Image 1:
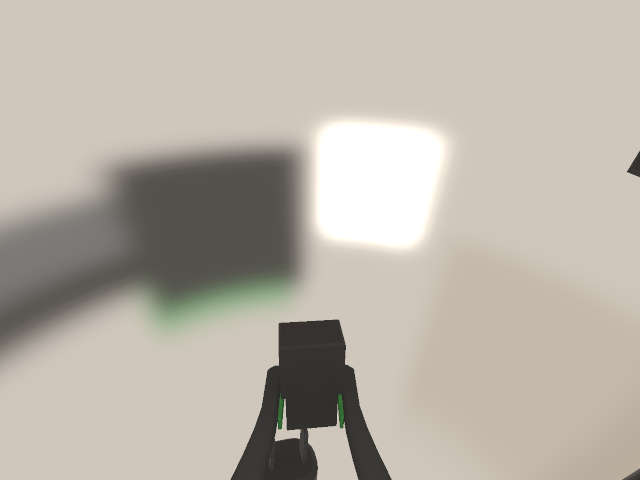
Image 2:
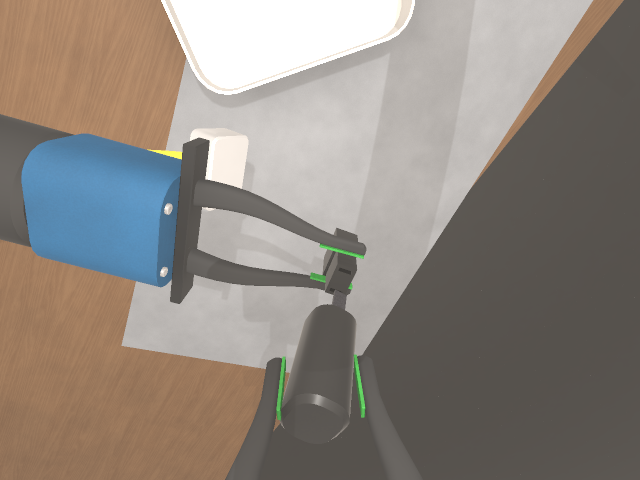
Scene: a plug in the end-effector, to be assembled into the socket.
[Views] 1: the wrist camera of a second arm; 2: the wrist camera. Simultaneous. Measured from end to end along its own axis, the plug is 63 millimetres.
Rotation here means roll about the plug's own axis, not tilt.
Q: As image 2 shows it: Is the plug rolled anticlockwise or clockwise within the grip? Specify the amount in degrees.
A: Clockwise, 30°
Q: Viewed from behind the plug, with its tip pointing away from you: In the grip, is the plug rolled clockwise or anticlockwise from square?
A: Clockwise
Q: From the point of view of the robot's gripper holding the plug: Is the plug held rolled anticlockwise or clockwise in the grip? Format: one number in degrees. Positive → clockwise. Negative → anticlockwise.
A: 30
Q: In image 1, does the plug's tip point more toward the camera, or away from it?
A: Toward
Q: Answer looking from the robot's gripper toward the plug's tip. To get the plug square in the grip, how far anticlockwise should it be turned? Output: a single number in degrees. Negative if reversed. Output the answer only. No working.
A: 30
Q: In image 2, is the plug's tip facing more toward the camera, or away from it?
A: Away
